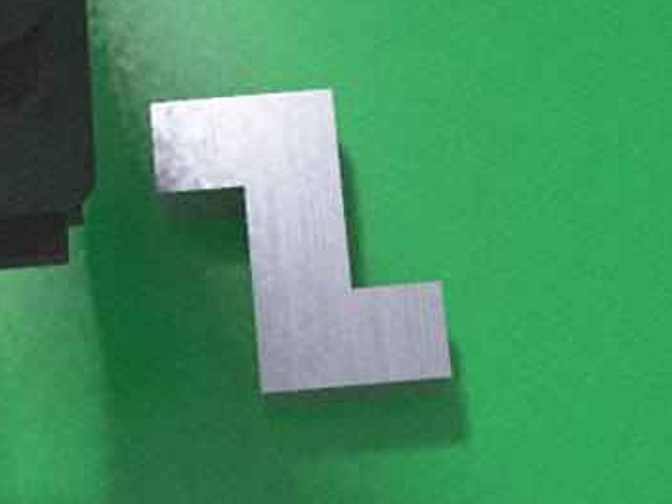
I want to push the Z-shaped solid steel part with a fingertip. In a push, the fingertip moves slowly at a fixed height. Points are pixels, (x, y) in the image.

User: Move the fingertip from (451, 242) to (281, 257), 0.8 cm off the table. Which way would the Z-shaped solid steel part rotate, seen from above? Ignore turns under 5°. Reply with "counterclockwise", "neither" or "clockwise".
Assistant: neither
